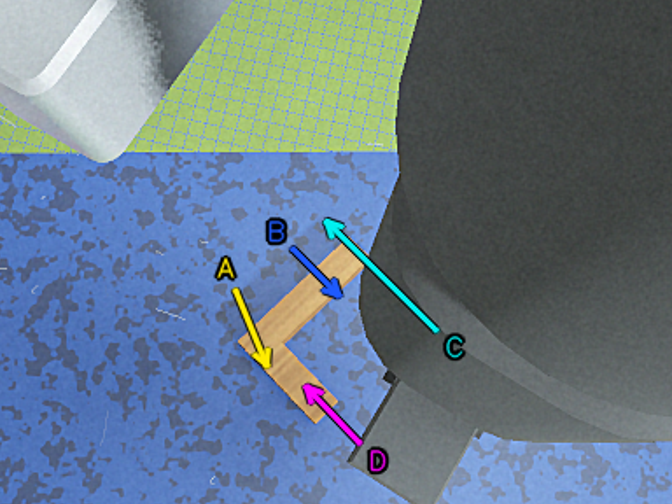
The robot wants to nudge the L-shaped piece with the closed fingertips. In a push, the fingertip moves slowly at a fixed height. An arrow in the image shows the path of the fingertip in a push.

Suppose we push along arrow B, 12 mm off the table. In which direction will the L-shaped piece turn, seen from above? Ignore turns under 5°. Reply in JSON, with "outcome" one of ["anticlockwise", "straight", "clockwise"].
{"outcome": "clockwise"}
